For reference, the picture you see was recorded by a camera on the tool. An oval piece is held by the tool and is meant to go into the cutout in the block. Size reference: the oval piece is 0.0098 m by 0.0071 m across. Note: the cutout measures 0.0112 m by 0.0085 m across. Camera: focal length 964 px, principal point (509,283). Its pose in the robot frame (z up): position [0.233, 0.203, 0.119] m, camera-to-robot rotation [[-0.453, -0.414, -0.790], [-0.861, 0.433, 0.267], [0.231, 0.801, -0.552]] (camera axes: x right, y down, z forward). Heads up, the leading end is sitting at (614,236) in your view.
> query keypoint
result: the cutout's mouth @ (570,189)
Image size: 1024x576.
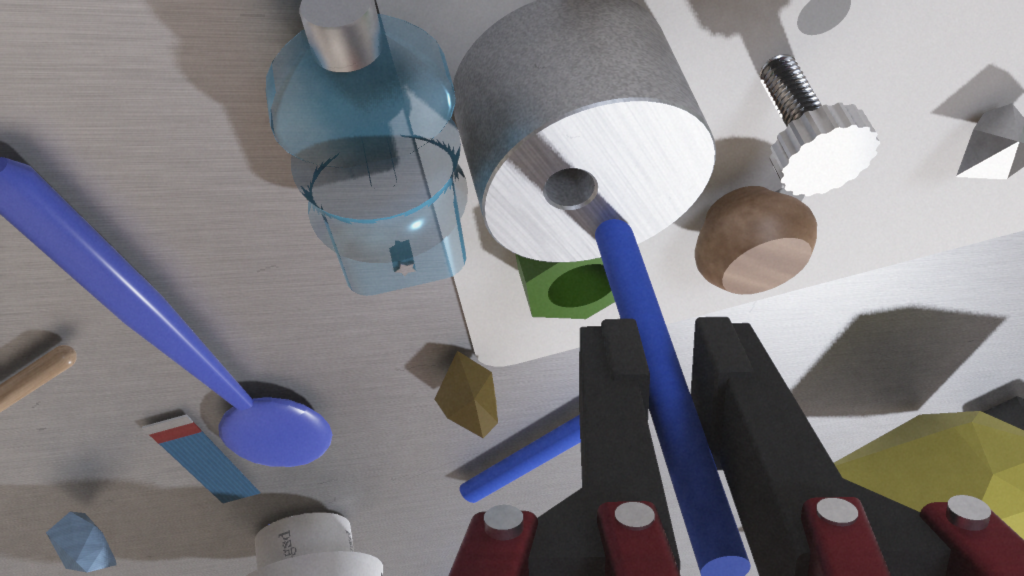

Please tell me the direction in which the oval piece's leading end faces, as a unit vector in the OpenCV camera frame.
[-0.16, -0.74, 0.65]
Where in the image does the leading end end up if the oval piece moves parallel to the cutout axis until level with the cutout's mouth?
(613,233)
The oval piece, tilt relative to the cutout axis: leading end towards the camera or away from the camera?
Away
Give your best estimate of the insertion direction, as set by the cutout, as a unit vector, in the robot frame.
[0.00, 0.00, -1.00]
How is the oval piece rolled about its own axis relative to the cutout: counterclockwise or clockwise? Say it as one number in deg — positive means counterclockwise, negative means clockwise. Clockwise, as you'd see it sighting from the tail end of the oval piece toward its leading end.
-3
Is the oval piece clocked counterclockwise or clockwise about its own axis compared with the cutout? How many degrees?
3 degrees clockwise
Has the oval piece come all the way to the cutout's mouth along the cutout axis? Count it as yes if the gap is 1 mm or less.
Yes
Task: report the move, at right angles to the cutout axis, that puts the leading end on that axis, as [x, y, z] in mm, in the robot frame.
[17.7, 1.0, 0.0]
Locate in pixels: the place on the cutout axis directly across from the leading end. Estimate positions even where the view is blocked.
(572,192)
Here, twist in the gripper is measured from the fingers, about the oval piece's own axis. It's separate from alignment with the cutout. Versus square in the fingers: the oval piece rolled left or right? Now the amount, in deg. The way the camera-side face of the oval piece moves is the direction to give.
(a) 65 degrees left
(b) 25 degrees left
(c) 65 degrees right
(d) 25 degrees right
b
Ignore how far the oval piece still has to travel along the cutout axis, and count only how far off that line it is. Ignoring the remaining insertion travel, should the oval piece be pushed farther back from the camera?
No.
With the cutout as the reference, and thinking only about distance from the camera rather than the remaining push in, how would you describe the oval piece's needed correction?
Closer to the camera
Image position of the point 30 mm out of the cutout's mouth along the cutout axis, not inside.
(621,331)
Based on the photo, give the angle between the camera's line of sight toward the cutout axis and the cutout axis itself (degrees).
52
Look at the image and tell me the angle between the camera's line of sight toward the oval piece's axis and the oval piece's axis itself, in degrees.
48
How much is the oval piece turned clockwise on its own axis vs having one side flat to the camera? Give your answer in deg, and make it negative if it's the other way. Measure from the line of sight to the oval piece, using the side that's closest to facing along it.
-9
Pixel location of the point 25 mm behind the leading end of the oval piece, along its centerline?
(648,339)
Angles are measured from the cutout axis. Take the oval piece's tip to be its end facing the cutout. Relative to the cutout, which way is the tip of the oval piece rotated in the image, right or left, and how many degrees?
Right, 2 degrees
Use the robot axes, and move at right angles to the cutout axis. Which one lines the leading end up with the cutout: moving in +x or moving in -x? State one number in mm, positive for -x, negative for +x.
-18
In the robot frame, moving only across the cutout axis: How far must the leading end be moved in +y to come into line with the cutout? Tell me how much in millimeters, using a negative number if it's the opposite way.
1
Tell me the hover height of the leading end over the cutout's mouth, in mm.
1
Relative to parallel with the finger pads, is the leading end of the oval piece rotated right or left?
Left
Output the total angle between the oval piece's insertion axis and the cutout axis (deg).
8
